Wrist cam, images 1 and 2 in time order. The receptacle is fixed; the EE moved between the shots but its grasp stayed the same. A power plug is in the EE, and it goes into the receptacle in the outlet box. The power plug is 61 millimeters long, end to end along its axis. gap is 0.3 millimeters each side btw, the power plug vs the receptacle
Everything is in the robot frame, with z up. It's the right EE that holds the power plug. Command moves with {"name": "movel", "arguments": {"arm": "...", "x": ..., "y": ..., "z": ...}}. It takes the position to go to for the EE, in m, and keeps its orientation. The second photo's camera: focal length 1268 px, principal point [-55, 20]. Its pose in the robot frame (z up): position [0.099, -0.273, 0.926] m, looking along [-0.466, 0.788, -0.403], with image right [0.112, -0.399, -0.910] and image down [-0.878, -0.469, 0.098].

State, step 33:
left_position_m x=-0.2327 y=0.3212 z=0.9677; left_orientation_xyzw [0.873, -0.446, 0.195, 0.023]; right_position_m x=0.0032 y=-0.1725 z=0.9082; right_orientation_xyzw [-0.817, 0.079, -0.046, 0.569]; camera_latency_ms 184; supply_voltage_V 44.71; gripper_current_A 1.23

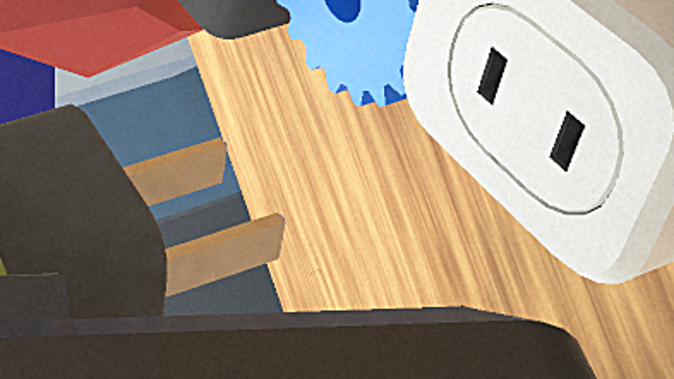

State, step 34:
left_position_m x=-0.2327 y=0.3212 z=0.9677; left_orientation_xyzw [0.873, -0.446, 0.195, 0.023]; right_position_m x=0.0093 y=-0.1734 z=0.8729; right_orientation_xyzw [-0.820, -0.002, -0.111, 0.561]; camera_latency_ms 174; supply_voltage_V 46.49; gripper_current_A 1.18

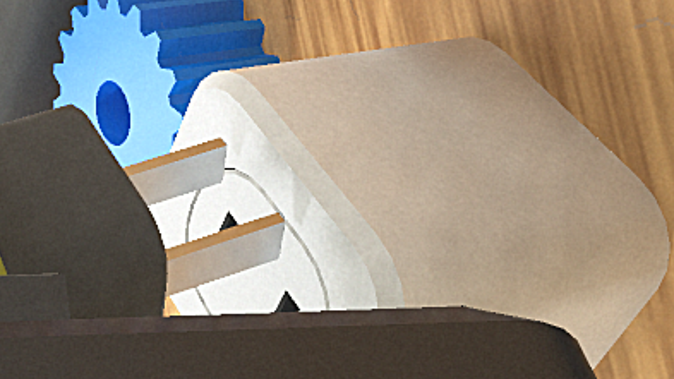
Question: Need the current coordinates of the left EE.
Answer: x=-0.2327 y=0.3212 z=0.9677
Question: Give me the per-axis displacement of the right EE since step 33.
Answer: x=0.0061 y=-0.0009 z=-0.0353
